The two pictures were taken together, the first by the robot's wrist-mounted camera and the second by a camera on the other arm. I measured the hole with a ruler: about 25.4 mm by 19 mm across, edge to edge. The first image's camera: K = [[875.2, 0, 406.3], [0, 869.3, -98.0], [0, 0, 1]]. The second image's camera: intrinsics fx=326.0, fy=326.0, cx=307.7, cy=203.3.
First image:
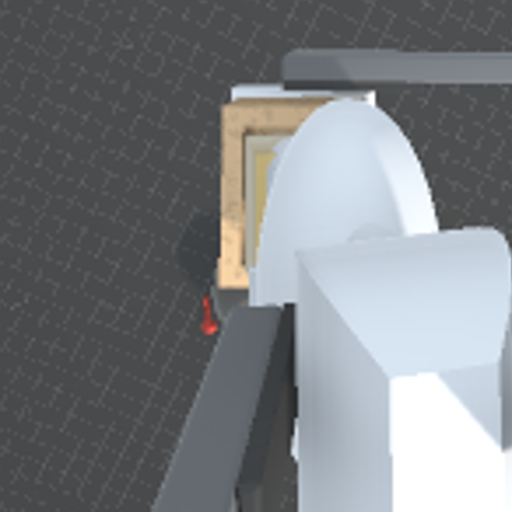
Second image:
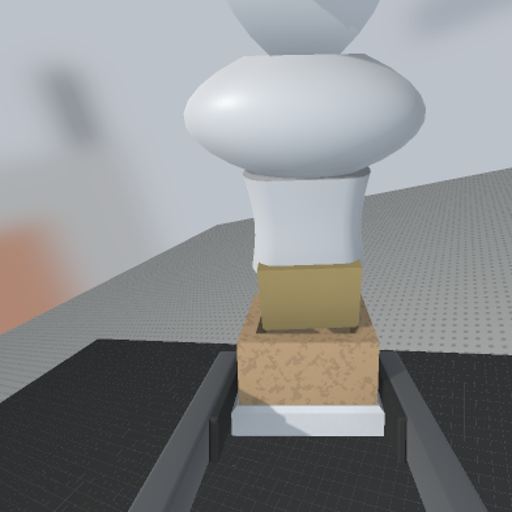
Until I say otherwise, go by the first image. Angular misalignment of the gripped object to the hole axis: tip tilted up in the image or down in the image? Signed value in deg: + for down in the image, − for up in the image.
-1
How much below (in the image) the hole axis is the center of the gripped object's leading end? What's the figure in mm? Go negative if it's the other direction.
-0.4
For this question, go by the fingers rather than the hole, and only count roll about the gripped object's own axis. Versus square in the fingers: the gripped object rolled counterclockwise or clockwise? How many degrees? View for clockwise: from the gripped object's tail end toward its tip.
0°
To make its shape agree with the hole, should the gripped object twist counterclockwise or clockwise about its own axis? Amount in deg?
2° clockwise
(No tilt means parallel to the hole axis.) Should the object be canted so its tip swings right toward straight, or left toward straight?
Right
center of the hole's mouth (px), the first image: (292, 196)
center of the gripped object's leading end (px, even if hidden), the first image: (291, 196)
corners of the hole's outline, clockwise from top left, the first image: (242, 127), (344, 126), (343, 266), (240, 266)
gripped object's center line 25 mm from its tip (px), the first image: (316, 235)
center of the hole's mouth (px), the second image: (308, 314)
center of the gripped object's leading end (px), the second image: (309, 305)
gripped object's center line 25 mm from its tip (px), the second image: (307, 223)
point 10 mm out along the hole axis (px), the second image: (308, 279)
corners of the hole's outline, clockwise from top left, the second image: (265, 299), (350, 299), (360, 333), (255, 333)
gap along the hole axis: 2.6 mm
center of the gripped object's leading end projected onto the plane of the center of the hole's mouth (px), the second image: (309, 314)
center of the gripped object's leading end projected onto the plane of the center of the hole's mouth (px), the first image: (293, 193)
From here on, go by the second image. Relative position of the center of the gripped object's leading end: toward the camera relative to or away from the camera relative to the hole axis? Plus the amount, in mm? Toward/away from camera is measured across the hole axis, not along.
0.1 mm toward
